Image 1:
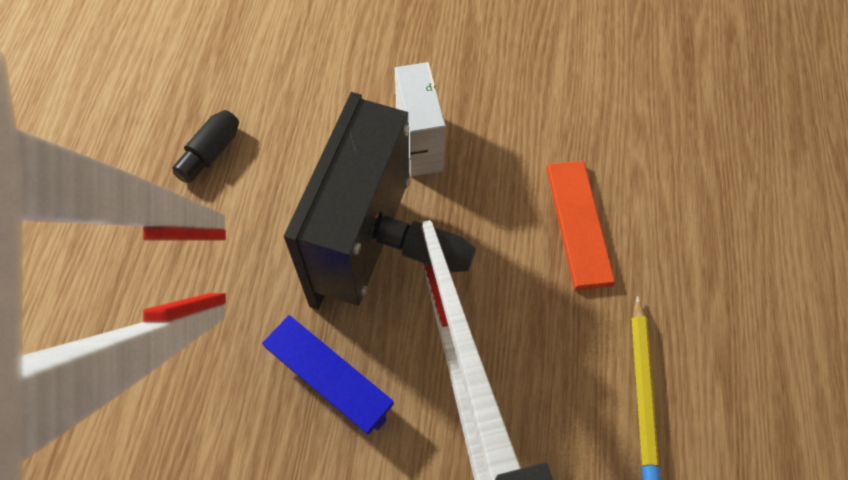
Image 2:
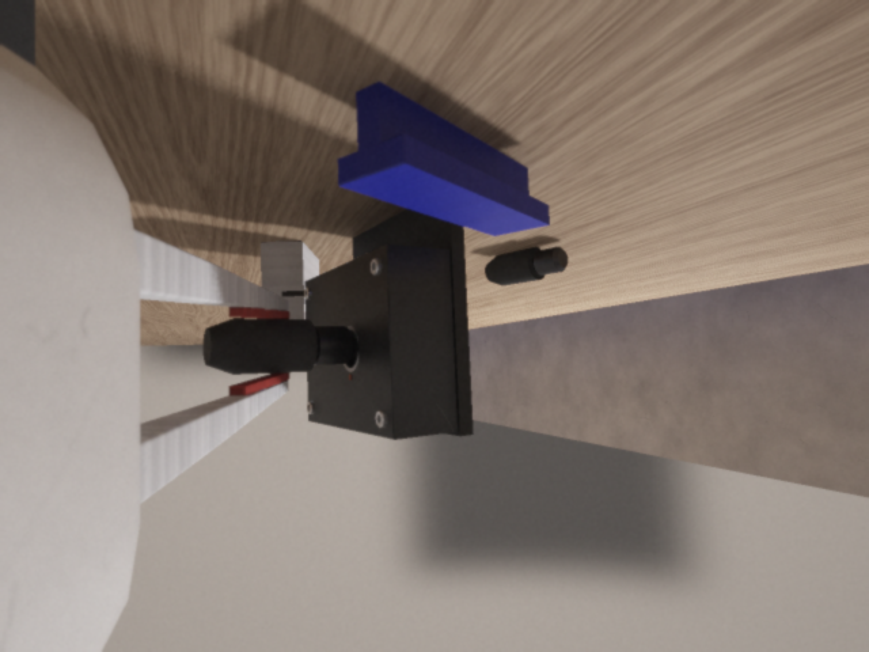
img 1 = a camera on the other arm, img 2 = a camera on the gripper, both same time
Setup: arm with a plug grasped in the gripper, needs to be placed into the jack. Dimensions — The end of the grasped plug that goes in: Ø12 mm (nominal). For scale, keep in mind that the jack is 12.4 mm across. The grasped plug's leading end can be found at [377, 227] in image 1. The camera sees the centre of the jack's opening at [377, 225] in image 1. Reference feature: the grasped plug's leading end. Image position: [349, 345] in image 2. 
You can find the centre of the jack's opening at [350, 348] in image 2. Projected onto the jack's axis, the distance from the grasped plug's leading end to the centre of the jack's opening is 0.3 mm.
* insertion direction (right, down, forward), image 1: [-0.95, -0.29, 0.13]
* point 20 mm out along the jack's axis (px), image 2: [287, 350]
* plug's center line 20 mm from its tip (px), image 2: [287, 345]
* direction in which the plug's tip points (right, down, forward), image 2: [0.82, 0.01, 0.57]
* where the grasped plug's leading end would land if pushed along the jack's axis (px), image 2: [350, 345]
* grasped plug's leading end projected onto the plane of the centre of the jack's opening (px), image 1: [377, 227]
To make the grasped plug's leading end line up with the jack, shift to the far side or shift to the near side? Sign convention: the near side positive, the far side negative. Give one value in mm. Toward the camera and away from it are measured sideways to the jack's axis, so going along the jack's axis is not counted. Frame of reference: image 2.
0
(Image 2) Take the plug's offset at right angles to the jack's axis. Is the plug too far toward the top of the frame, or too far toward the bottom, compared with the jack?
Too far toward the top
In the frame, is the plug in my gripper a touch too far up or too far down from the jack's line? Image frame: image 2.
up
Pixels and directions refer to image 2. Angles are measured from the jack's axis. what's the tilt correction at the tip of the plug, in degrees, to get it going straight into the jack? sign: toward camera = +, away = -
+2°
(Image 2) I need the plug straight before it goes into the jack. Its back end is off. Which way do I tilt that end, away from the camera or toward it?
Away from the camera.
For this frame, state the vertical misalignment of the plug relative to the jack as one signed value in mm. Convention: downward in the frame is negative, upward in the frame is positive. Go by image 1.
-1 mm
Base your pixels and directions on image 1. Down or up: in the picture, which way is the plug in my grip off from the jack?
down
